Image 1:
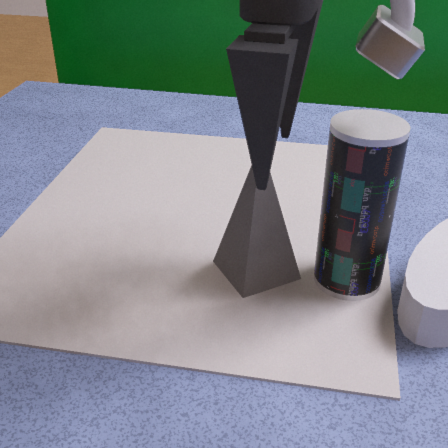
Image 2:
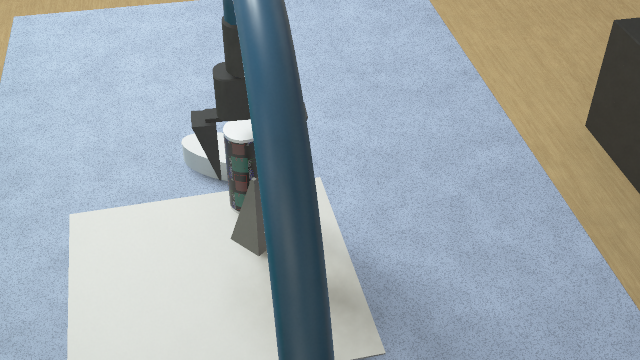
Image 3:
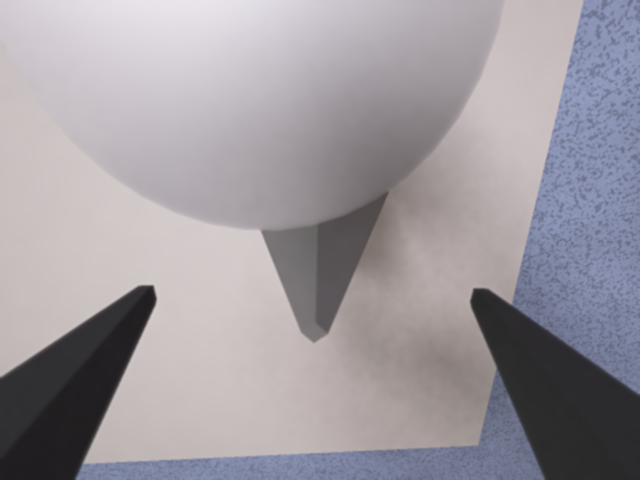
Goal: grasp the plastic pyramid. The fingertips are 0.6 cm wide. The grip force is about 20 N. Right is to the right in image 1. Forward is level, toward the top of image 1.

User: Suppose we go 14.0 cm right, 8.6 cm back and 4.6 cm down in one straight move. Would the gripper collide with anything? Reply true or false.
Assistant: true
